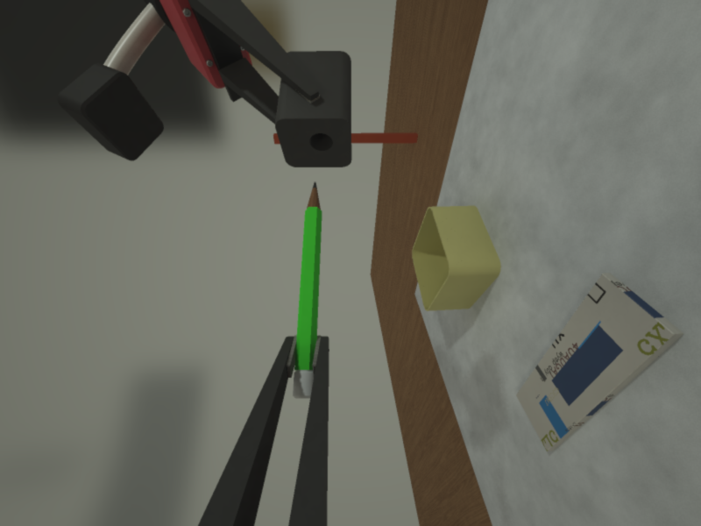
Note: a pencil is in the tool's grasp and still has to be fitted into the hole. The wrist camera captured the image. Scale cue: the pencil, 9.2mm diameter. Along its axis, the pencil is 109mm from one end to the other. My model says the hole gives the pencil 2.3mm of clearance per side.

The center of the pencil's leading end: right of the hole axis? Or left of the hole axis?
left
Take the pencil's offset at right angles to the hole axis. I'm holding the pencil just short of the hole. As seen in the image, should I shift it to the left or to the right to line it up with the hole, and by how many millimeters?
To the right, 2.4 mm
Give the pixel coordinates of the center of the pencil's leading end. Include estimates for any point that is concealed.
(315, 182)
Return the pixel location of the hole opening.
(321, 142)
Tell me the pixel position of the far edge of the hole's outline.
(320, 150)
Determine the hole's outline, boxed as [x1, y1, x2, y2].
[309, 133, 332, 150]
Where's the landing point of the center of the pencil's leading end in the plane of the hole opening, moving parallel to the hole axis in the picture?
(317, 142)
